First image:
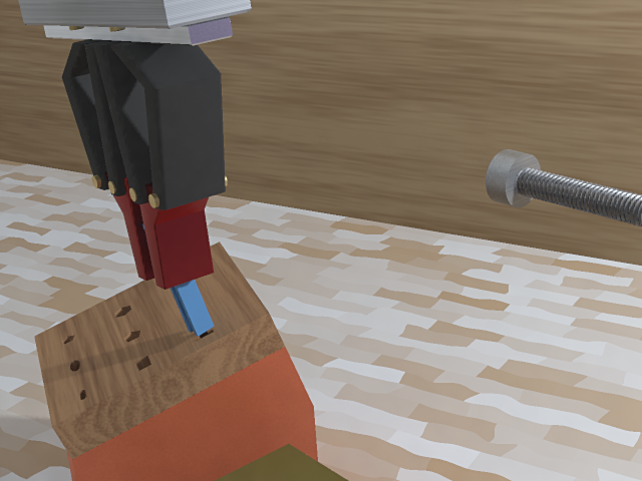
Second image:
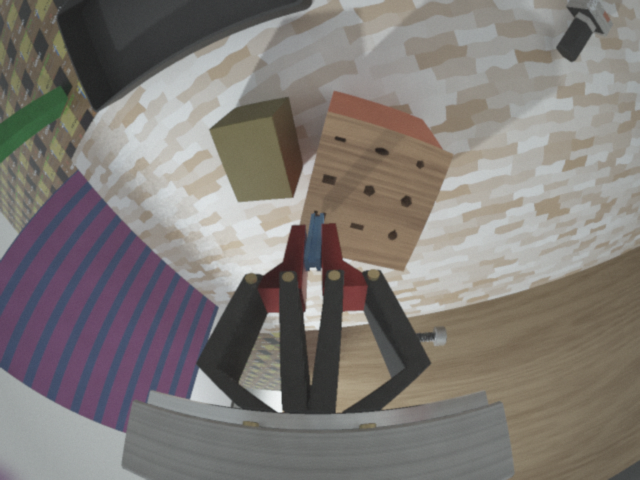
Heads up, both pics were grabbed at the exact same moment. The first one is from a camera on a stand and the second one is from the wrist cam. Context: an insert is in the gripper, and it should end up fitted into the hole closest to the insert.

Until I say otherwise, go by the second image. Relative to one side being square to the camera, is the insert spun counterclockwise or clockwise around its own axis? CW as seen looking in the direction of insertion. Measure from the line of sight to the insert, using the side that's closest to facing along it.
Counterclockwise
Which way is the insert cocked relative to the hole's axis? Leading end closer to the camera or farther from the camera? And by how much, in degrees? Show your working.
Leading end at (317, 218)
30 mm back along its center line: (314, 246)
If it were straight, that would be at (315, 243)
The difference has a component of 3.3 px farther from the camera
At about 1.79 px/mm, that's 3.3 / 1.79 = 1.8 mm
Its back end leans asin(1.8 / 30) = 3° that way, so its leading end points closer to the camera
Answer: Closer, 3 degrees
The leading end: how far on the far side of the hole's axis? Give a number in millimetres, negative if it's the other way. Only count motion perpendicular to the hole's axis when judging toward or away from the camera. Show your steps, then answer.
The second image: leading end at (317, 218), hole at (319, 217)
The first image: leading end at (201, 328), hole at (202, 332)
Let g be the gap along the axis, d the offset away from the second image's camera, and s the offset to the right in the second image
s ≈ -0.6 mm
In the second image it looks 0.9 mm out along the axis: 0.4 g + 0.92 d = 0.9
In the first image it looks 1.4 mm out along the axis: 0.89 g + 0.08 d + 0.45 s = 1.4
Solving: g = 1.9 mm, d = 0.2 mm
Answer: 0.2
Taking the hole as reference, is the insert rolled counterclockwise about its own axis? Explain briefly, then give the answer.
Across its leading end, its midline runs from (311, 218) to (323, 218)
Matched to the hole, that would run from (311, 217) to (323, 220)
So it's rolled about 17° counterclockwise
Answer: Yes
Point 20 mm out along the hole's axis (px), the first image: (179, 287)
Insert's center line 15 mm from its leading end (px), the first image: (186, 293)
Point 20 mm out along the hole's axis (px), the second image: (317, 232)
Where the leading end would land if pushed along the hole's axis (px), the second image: (317, 217)
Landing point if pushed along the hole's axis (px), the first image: (203, 332)
